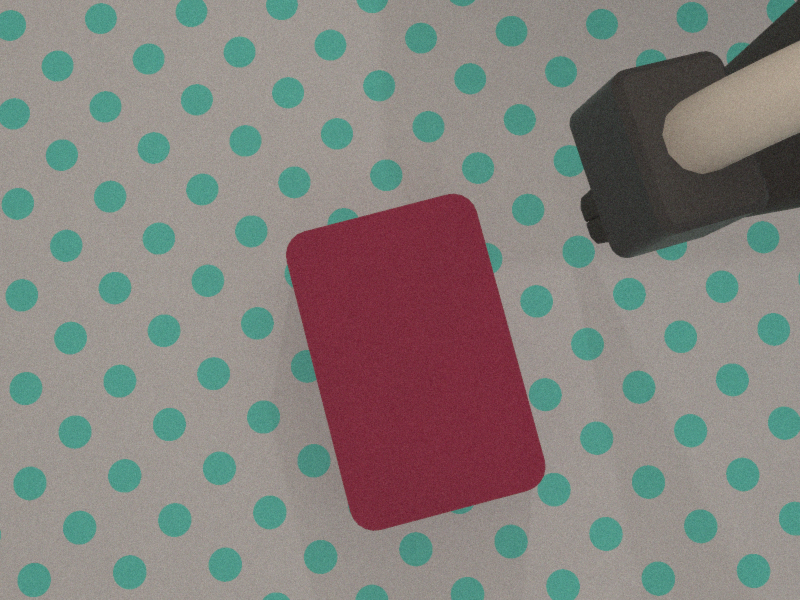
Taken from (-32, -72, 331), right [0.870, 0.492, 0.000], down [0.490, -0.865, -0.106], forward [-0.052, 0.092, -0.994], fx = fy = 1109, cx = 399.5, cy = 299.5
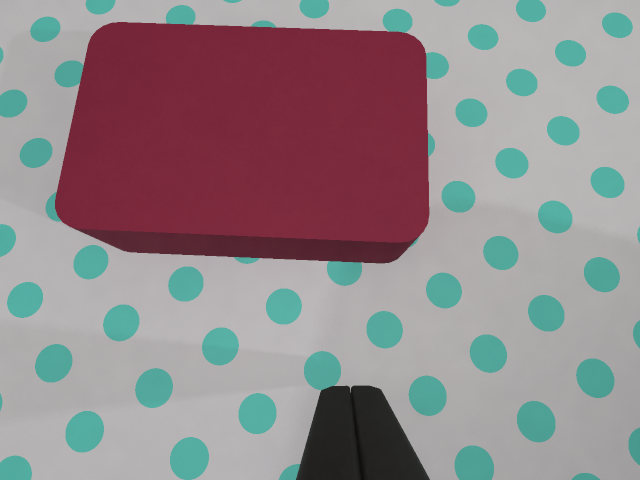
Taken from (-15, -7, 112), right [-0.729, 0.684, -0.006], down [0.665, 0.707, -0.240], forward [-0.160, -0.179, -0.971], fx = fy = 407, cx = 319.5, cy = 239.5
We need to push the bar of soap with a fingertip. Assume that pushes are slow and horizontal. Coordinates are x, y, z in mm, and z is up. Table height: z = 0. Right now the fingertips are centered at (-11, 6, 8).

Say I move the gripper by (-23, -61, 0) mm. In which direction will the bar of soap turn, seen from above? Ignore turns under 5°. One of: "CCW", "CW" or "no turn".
no turn
